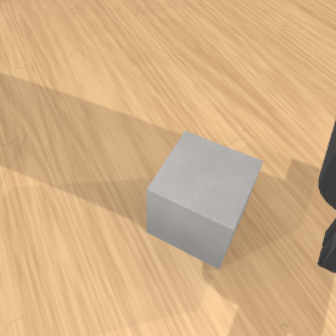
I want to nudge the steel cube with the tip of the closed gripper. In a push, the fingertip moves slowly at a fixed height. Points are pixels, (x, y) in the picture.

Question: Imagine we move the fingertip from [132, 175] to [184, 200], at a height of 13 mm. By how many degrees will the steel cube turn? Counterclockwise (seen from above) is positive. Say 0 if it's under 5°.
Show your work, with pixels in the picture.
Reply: In the picture, it goes mostly right.
The center of mass is at [201, 198]. Projected to the push's height, it's at [200, 206].
The push's line passes through the center of mass.
Pushing right, through the center of mass, slides it with almost no turn.
Answer: 0
